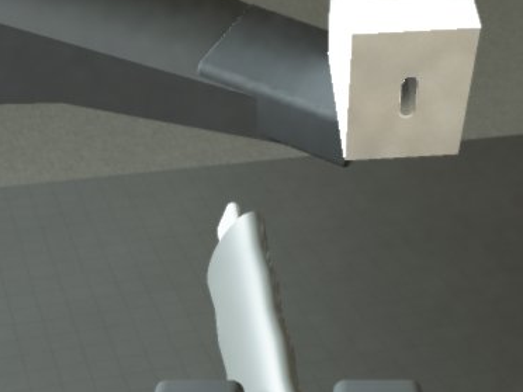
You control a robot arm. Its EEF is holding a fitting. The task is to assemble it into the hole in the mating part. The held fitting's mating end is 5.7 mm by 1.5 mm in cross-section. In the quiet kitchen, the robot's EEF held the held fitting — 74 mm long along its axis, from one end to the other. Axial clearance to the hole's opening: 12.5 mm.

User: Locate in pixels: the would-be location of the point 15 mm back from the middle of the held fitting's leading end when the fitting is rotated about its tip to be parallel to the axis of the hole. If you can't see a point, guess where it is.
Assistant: (233, 306)

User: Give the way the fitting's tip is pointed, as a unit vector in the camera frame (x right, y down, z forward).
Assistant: [-0.17, -0.84, 0.52]

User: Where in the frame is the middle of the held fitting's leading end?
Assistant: (228, 217)

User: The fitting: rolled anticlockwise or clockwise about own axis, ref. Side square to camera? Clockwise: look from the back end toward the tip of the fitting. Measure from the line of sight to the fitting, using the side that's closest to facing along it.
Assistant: clockwise

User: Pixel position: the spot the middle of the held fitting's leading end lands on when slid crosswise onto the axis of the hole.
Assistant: (422, 163)

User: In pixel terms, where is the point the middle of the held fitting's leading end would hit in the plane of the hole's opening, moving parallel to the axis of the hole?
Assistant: (224, 152)

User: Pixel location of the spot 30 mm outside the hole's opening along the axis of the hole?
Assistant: (443, 268)

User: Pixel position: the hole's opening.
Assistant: (408, 97)

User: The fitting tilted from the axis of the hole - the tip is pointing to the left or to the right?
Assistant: left

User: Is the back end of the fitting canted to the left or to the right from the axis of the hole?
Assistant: right

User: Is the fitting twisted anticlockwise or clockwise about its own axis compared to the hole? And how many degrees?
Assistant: 22° clockwise

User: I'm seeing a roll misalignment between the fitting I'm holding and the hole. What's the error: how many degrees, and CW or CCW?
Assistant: 22° CW

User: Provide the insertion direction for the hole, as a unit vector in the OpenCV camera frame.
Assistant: [-0.07, -0.85, 0.53]

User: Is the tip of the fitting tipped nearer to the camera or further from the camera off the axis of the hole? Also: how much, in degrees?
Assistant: 1° nearer

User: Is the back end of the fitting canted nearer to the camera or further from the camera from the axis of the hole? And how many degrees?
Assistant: 1° further

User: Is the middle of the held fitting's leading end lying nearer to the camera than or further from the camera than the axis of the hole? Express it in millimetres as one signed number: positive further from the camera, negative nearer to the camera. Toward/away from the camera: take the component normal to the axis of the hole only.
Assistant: 4

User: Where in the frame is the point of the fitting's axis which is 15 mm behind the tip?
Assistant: (245, 305)
